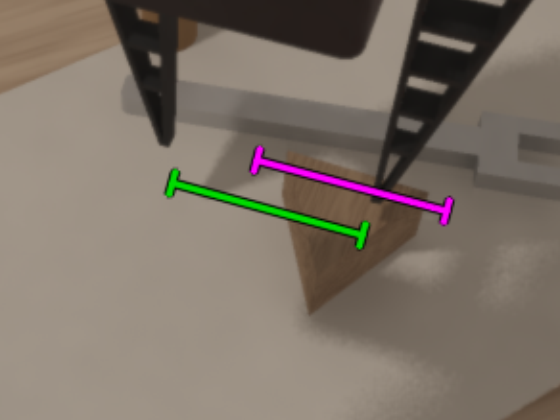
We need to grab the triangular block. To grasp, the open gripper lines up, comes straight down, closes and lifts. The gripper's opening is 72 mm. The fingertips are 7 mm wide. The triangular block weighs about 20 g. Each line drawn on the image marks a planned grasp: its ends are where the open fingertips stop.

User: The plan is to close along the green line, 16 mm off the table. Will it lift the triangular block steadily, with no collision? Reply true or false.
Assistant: false
